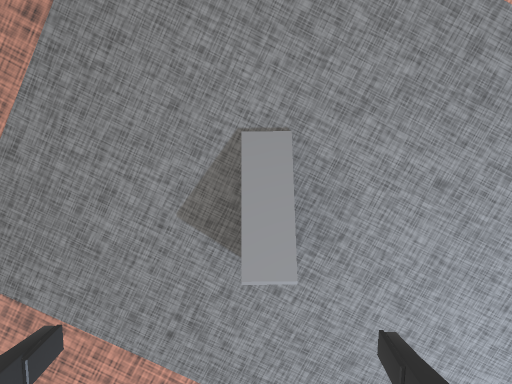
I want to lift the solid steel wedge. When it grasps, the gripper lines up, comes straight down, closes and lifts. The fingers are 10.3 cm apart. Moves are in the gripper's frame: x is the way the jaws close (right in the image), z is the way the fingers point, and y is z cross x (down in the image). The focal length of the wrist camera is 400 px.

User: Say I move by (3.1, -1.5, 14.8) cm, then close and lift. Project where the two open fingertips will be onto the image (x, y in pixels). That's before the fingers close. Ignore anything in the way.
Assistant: (211, 205) and (361, 207)

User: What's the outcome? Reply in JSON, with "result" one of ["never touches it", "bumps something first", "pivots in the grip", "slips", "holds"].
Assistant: {"result": "holds"}
